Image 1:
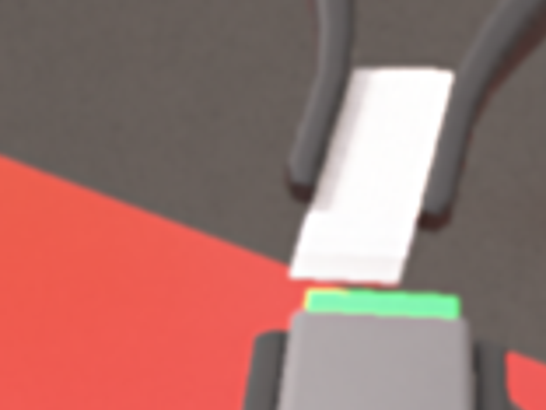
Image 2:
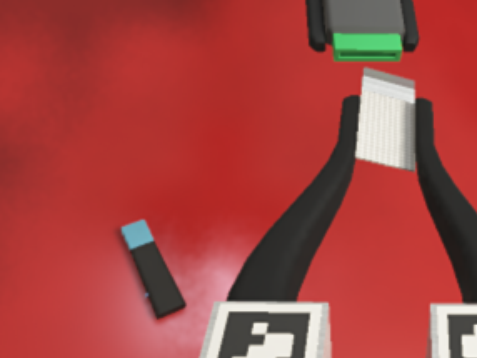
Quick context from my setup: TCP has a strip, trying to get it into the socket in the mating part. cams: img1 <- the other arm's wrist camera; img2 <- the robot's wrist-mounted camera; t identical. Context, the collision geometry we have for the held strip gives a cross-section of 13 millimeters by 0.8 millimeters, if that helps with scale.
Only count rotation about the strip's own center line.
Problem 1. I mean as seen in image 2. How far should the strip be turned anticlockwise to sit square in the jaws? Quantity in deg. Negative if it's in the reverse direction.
15
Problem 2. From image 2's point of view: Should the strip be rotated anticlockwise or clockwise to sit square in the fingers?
Anticlockwise
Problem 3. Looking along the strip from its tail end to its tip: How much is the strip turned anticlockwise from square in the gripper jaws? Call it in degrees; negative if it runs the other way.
-15
